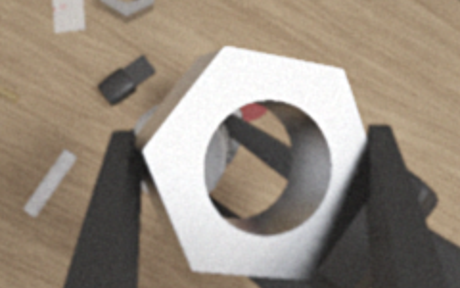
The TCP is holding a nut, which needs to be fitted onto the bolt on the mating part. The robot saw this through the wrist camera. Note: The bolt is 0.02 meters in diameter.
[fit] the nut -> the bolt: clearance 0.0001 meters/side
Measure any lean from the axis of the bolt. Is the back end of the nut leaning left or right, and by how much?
Right, 18°
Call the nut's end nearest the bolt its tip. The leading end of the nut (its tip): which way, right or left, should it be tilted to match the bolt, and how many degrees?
Right, 18°
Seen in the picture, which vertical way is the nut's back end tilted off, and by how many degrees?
Up, 2°
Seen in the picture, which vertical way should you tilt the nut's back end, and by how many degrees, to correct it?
Down, 2°
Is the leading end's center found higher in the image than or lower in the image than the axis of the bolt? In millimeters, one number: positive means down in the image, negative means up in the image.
-0.6
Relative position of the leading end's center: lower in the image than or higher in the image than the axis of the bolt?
higher
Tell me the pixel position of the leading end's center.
[236, 159]
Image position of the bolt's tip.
[175, 154]
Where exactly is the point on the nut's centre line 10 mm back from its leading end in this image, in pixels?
[254, 164]
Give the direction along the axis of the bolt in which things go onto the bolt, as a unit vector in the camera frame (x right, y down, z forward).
[-0.01, -0.14, 0.99]
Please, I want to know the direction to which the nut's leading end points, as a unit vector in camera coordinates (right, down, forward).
[-0.31, -0.09, 0.94]
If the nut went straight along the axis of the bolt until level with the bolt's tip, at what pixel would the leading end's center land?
[237, 151]
